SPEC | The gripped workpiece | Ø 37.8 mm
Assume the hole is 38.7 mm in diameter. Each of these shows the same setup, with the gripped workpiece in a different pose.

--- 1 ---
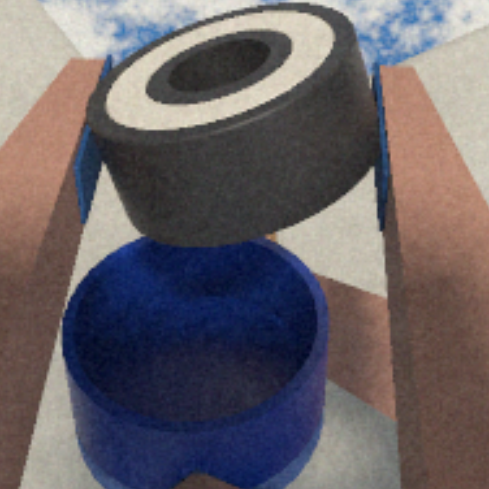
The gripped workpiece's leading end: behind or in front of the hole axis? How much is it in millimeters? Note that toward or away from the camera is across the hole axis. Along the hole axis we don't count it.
in front, 0.9 mm

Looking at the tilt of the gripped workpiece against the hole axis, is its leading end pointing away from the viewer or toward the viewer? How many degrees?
toward, 10°

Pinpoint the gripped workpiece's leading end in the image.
[253, 162]

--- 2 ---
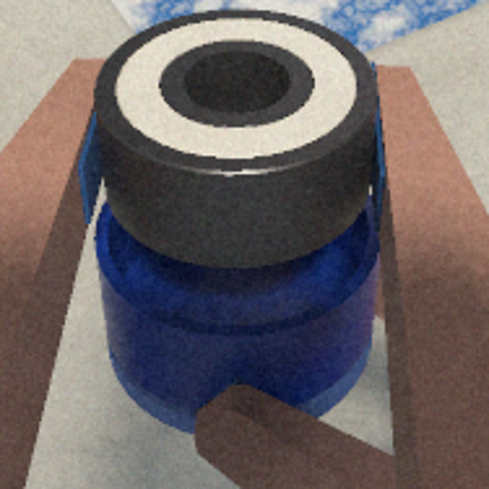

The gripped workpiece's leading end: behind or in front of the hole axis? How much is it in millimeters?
0.0 mm

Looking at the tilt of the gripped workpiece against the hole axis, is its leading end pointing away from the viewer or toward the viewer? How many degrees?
0°

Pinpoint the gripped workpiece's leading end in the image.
[238, 171]

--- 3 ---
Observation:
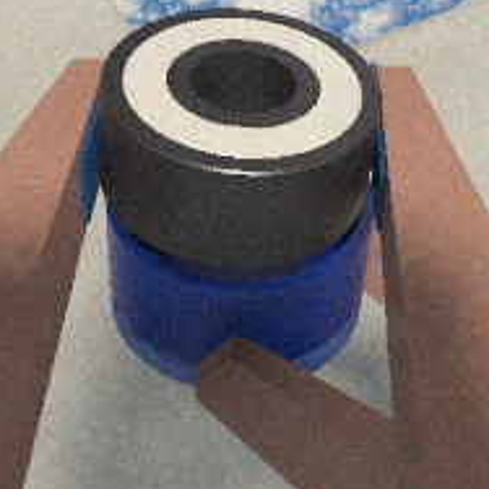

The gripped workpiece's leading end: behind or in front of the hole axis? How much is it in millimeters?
in front, 9.8 mm

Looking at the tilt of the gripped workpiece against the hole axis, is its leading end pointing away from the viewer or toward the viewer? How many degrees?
0°

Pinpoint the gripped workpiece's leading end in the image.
[234, 170]

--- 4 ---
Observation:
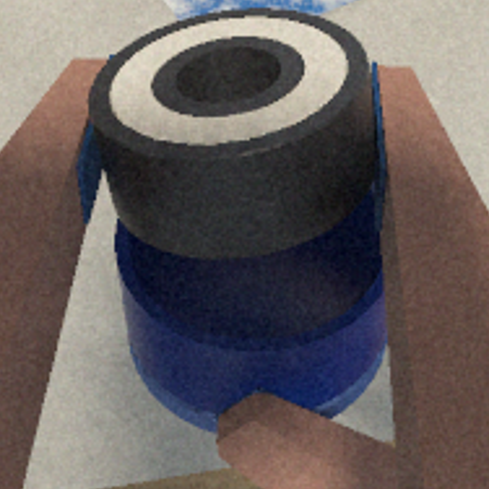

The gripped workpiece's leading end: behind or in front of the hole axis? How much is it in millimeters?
behind, 1.2 mm

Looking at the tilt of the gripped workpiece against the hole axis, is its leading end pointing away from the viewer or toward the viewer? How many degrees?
toward, 10°

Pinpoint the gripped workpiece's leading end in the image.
[244, 168]

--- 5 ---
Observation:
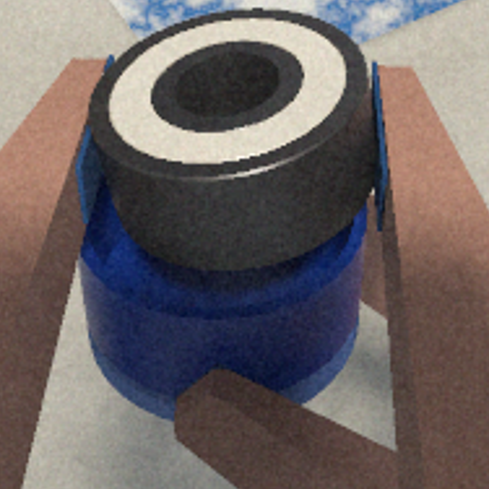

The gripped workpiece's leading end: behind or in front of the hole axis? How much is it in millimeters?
behind, 0.9 mm

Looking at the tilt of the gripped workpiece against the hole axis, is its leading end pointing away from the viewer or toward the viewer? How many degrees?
0°

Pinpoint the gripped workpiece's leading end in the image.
[245, 171]

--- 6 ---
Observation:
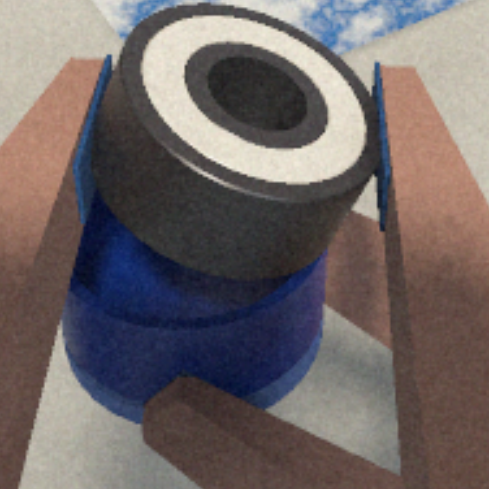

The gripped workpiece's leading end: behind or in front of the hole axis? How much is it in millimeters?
in front, 3.4 mm

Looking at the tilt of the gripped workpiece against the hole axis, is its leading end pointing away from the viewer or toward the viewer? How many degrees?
away, 6°

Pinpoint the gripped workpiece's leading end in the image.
[219, 171]
